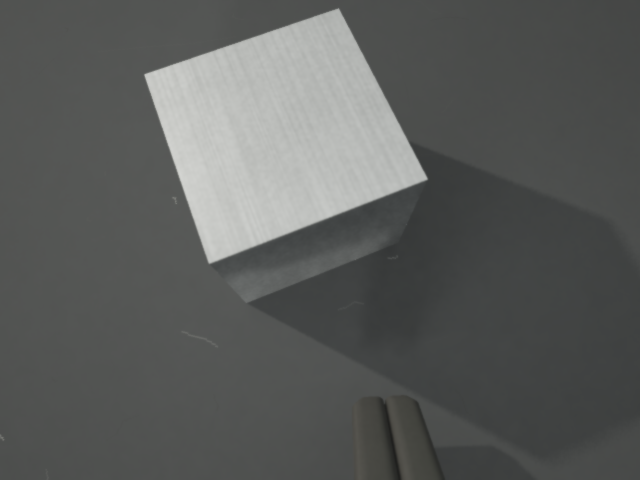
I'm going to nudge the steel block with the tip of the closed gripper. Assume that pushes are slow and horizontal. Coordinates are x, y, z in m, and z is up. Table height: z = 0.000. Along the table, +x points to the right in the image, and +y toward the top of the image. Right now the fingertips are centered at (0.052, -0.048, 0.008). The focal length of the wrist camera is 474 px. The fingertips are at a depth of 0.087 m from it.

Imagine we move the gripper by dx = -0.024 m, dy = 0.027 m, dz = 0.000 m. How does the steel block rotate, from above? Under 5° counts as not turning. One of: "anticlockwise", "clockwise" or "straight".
clockwise

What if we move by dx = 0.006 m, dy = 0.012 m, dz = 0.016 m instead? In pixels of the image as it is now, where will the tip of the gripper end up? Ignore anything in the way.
(428, 329)
